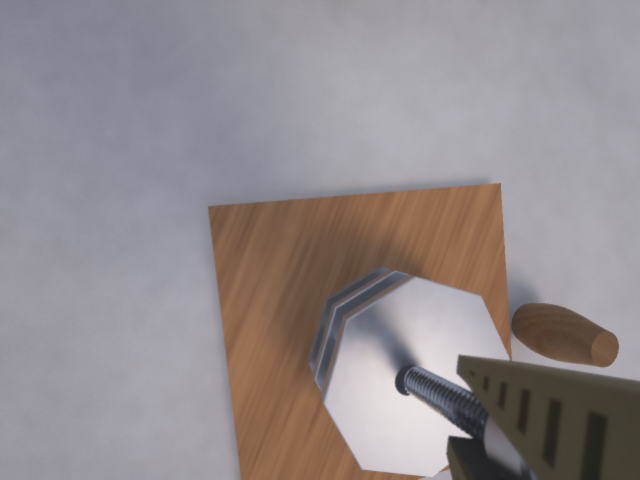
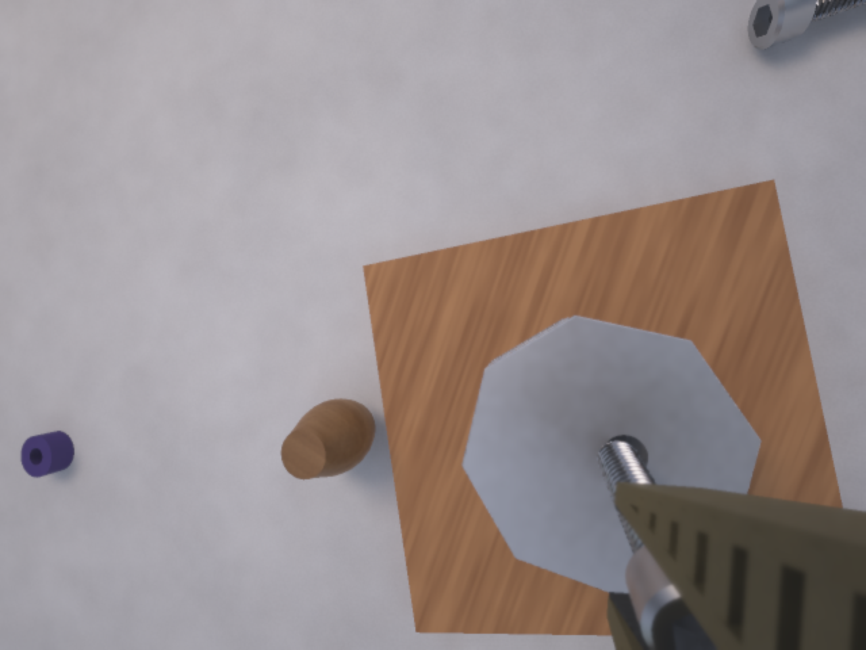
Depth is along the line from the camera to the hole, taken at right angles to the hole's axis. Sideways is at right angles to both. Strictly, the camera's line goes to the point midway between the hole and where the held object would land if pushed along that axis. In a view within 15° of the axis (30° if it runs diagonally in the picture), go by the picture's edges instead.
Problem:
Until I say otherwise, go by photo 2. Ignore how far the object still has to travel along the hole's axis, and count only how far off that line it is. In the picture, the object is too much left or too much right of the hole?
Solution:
Too much left

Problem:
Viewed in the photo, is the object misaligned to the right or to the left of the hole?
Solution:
Left

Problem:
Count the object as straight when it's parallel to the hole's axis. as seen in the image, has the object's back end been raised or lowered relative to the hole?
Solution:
it's been lowered.
